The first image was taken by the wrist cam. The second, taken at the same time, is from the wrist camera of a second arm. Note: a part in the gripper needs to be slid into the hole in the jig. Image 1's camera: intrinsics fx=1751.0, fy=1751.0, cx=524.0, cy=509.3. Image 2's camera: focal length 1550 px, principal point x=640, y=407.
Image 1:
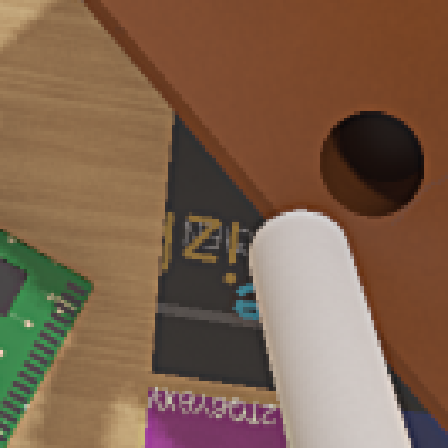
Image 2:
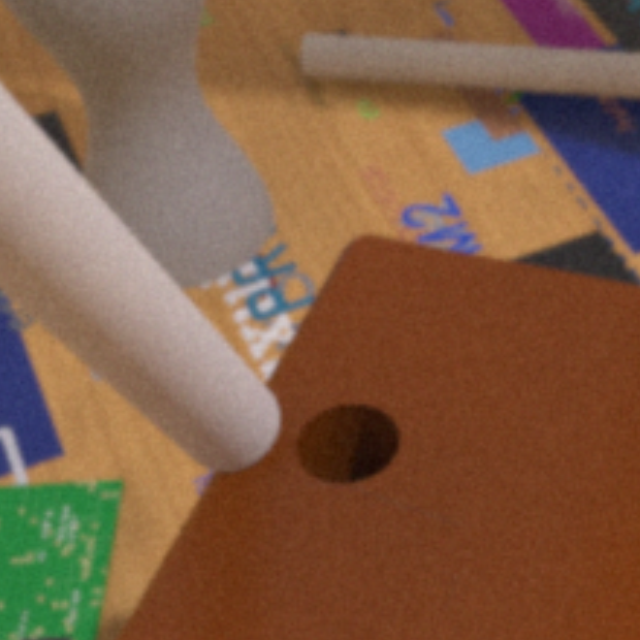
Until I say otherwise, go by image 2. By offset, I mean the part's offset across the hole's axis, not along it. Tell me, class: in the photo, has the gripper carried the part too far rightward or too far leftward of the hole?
It has carried it too far leftward.

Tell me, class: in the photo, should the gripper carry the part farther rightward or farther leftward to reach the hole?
It should carry it farther rightward.

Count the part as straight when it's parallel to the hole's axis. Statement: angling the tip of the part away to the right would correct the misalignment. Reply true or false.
false

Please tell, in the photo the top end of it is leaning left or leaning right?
left

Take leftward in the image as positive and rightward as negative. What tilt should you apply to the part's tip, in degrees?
12.3°

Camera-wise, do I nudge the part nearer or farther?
nearer

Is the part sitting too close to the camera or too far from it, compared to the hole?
Too far

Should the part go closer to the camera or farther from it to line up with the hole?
Closer

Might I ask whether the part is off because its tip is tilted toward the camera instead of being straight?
No

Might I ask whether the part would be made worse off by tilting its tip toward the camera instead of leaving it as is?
No

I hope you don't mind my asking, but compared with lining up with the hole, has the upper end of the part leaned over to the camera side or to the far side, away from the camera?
Camera side
